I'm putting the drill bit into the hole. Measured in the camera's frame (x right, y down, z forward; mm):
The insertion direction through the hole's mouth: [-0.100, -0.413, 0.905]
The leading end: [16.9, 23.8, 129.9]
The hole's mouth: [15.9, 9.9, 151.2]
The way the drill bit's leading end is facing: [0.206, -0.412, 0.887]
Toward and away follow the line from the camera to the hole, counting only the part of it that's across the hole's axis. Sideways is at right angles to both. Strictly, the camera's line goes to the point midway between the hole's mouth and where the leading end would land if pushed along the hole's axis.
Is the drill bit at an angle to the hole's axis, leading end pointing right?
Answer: Yes

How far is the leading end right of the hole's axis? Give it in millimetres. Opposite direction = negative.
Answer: -2.8

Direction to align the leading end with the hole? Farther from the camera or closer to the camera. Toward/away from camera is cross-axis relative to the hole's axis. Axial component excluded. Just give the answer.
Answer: Closer
